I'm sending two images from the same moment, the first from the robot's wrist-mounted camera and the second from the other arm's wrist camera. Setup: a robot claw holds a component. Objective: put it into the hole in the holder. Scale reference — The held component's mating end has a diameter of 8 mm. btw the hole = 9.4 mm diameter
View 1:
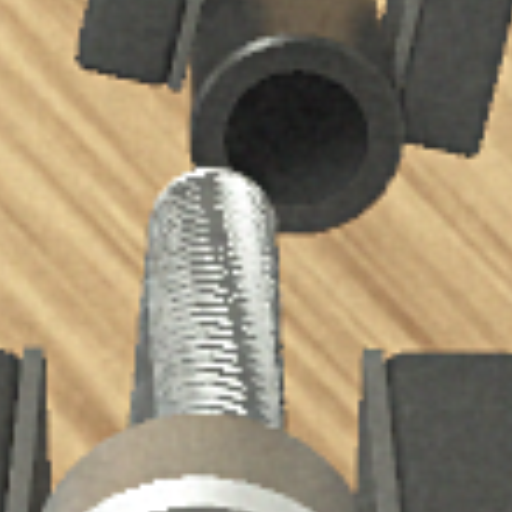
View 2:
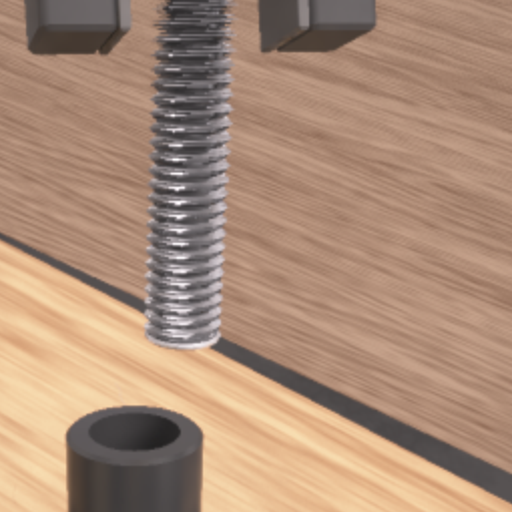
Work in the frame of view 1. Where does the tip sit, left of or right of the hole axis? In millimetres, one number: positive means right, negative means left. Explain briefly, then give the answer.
Tip at (212, 224), hole at (296, 138)
Gap along the axis ≈ 9.0 mm
Pushed straight in, it lands at (212, 167)
Its miss has a component of 85.7 px left
Scale that way ≈ 15.31 px/mm
Offset = 85.7 / 15.31 = 5.6 mm
Answer: -5.6
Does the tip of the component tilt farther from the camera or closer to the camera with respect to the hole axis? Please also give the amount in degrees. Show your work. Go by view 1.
If it were straight, the component would be seen about 24° from end-on
It's seen about 22° from end-on
Its back end leans 24 - 22 = 2° closer to the camera, so its tip points farther from the camera
Answer: farther, 2°
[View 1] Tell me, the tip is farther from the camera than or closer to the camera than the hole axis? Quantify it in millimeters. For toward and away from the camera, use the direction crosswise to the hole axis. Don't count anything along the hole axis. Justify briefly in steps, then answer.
View 1: tip at (212, 224), hole at (296, 138)
View 2: tip at (181, 337), hole at (134, 431)
Let g be the gap along the axis, d the offset away from view 1's camera, and s the offset to the right in view 1
s ≈ -5.6 mm
In view 1 it looks 4.7 mm out along the axis: 0.38 g + 0.93 d + 0.05 s = 4.7
In view 2 it looks 9.6 mm out along the axis: 0.91 g + 0.4 d - 0.12 s = 9.6
Solving: g = 9.1 mm, d = 1.6 mm
Answer: farther, 1.6 mm
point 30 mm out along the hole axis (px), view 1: (318, 355)
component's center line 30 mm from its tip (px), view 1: (206, 456)
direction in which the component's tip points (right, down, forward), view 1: [0.02, -0.24, 0.97]
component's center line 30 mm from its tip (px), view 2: (194, 34)
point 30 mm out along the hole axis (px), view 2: (134, 135)
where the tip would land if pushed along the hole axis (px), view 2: (180, 418)
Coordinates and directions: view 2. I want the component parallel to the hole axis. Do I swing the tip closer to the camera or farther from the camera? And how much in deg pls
closer, 2°
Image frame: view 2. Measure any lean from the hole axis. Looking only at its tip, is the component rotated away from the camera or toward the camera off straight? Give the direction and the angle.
Away from the camera, 2°
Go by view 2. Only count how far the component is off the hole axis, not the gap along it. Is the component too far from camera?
Yes
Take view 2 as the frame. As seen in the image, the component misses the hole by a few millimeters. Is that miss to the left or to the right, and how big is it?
To the right, 4.8 mm
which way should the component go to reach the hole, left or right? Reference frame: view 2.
left
